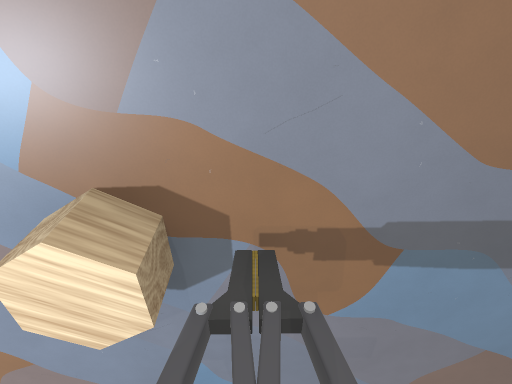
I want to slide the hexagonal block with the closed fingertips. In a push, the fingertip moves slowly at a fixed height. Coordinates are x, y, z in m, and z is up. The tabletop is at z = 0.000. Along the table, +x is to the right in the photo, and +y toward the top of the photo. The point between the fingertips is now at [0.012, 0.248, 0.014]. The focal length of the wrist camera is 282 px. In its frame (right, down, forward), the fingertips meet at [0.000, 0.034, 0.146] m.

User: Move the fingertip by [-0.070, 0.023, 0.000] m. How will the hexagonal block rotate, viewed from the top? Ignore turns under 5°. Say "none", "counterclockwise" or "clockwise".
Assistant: counterclockwise

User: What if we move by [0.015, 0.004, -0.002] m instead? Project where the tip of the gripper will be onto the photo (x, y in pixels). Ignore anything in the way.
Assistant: [283, 248]

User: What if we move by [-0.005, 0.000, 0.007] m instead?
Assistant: [245, 268]

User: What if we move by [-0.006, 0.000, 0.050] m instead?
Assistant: [239, 356]

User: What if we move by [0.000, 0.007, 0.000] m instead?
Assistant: [255, 246]

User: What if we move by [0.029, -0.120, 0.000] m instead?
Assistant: [294, 375]
